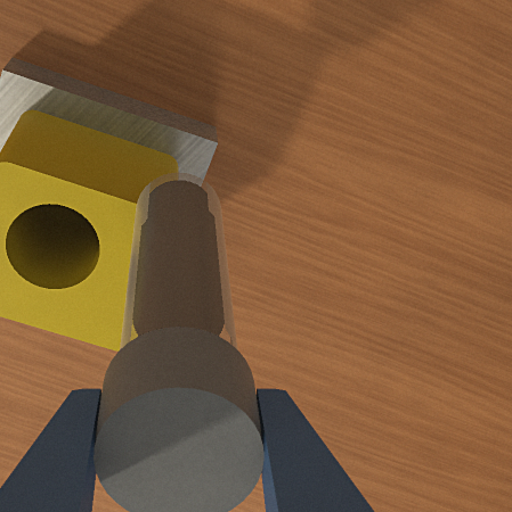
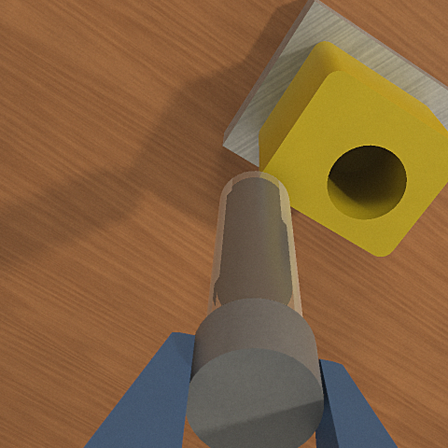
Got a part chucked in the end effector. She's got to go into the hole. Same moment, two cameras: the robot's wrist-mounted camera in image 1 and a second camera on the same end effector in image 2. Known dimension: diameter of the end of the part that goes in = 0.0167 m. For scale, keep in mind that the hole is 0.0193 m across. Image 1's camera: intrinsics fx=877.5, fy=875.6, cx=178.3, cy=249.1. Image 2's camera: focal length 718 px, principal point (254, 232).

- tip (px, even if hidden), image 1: (178, 210)
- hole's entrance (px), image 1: (52, 247)
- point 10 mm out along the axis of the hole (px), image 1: (46, 269)
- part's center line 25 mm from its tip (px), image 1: (178, 267)
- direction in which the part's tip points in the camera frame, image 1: [0.00, -0.43, 0.91]
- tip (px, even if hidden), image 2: (254, 202)
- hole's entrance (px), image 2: (366, 183)
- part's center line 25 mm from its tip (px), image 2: (254, 248)
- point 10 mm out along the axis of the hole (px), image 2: (373, 199)
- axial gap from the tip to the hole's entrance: 3.3 mm
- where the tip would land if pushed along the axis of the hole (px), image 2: (254, 197)
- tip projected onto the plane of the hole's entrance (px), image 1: (178, 204)
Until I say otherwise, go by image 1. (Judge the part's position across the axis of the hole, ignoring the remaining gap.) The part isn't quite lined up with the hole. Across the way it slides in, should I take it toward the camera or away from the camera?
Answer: away
